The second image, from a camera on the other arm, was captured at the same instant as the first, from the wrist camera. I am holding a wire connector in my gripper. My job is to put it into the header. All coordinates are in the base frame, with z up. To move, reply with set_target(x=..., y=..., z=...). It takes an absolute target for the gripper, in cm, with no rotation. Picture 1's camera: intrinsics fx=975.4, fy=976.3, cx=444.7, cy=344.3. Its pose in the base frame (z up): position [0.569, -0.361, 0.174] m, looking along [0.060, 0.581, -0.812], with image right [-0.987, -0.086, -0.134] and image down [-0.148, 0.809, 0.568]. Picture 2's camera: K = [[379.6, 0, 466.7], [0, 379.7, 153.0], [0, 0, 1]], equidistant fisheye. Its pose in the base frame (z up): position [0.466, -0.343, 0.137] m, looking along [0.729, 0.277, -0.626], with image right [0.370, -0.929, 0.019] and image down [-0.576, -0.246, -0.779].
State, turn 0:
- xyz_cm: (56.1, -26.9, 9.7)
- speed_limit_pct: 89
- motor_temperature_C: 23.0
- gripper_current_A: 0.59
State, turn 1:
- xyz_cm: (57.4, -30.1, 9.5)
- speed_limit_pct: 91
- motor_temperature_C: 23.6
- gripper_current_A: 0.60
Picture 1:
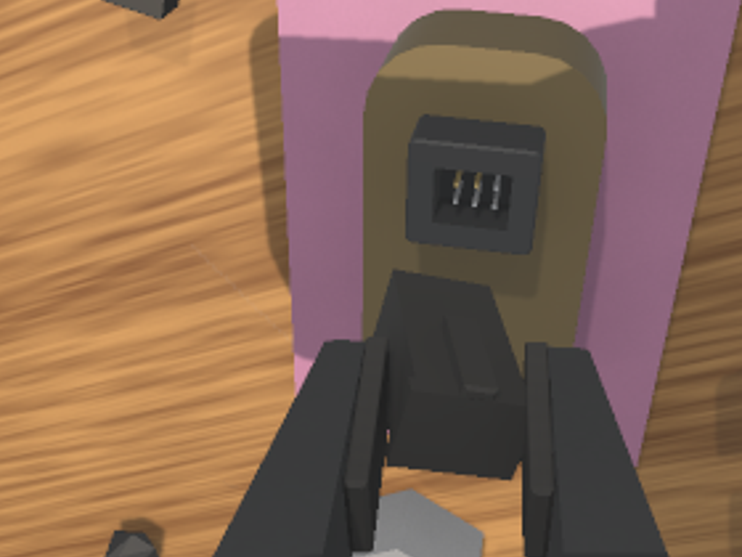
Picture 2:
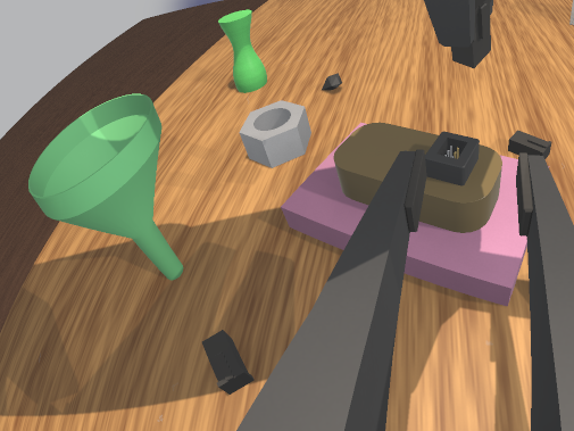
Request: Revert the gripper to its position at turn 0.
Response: set_target(x=56.1, y=-26.9, z=9.7)
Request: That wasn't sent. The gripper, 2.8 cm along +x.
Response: set_target(x=60.2, y=-30.1, z=9.5)
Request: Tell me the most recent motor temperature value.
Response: 23.6 C
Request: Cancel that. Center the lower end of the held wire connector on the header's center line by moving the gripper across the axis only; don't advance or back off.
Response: set_target(x=57.3, y=-29.4, z=9.5)
